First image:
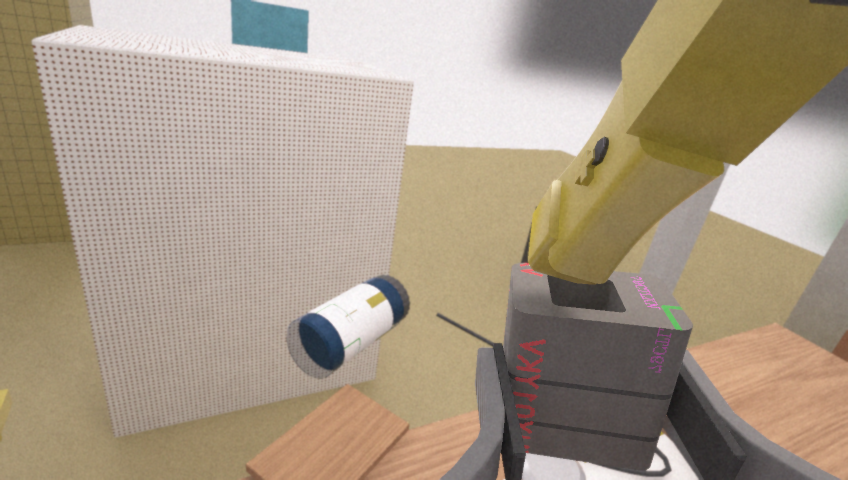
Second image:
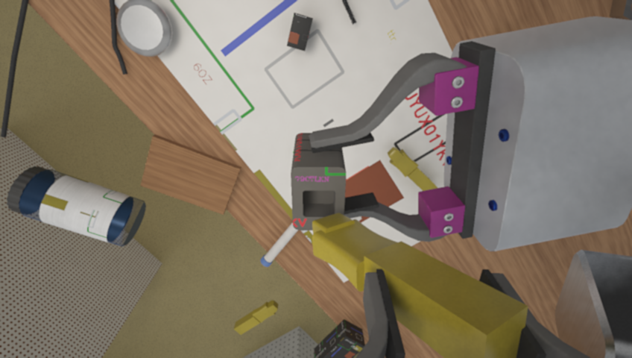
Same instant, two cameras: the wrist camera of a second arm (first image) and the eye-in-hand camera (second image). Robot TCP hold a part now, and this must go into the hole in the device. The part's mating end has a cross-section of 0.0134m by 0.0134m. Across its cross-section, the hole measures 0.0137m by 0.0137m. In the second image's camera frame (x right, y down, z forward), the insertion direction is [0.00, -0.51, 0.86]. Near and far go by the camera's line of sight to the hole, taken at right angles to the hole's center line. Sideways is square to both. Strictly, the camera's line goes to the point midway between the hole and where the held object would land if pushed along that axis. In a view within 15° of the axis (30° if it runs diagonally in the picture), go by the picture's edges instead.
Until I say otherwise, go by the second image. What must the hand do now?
Tilt the part's back end 31 degrees left and 15 degrees to the far side, pivoting on its tip. Shift the part 1 mm left and 7 mm to the near side. Then slide it straight in.
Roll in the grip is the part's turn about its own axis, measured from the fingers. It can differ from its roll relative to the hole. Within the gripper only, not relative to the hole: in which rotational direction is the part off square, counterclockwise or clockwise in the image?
Counterclockwise
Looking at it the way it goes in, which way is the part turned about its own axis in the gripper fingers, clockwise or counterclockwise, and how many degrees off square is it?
5° counterclockwise
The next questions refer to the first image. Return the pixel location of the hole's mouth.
[583, 291]
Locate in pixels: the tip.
[556, 255]
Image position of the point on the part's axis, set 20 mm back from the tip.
[609, 190]
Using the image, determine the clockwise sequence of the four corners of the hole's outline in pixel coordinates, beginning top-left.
[546, 273], [611, 279], [627, 313], [552, 305]
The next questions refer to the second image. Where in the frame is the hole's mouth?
[318, 204]
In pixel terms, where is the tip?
[323, 228]
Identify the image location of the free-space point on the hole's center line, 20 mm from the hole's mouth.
[319, 235]
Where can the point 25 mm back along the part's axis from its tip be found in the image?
[361, 253]
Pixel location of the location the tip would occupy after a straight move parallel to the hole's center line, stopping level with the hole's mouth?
[322, 216]
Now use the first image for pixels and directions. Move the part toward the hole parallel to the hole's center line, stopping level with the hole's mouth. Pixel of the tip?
[551, 292]
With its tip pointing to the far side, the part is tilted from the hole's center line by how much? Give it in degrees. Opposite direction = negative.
29
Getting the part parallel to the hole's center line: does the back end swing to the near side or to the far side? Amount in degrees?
29 degrees to the far side
